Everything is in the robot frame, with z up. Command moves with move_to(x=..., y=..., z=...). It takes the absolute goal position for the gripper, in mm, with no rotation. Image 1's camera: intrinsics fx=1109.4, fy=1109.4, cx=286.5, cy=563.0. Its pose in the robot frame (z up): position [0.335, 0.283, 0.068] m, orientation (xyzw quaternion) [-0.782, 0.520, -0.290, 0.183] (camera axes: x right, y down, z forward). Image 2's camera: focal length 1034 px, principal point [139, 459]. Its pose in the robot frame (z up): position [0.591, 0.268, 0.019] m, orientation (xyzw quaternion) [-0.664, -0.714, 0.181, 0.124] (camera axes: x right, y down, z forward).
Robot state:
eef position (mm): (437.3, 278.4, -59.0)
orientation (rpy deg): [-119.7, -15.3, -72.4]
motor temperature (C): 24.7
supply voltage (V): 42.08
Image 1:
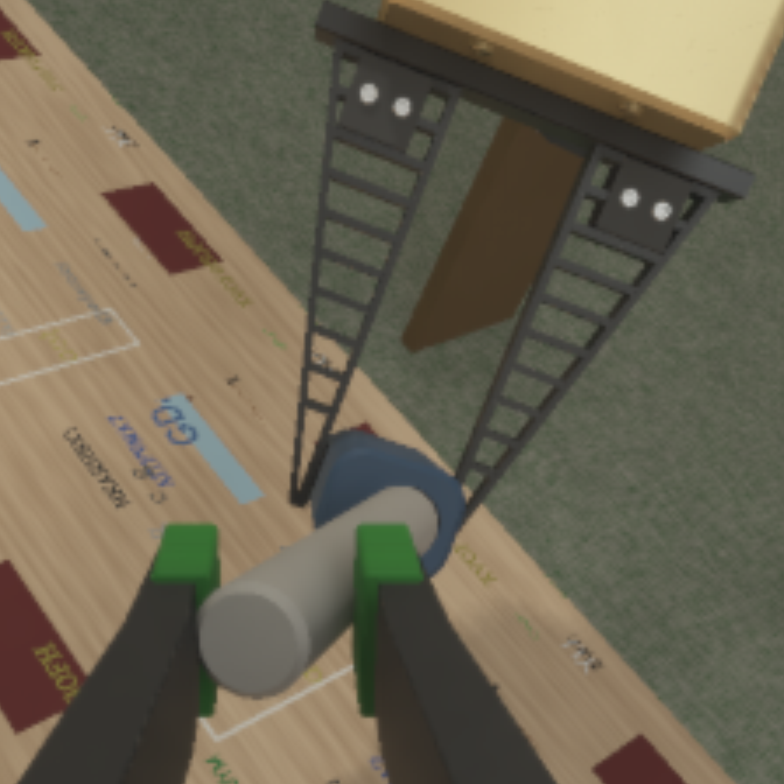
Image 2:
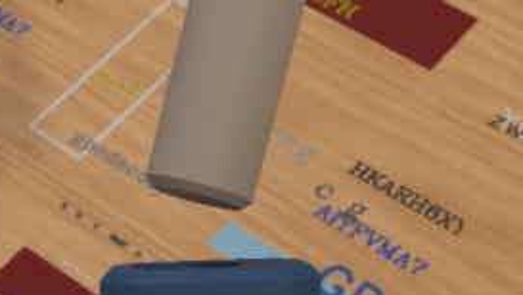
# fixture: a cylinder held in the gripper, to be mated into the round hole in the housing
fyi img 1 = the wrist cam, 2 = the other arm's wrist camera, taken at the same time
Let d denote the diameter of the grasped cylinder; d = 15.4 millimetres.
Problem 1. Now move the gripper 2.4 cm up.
move_to(x=437.3, y=278.4, z=-35.0)
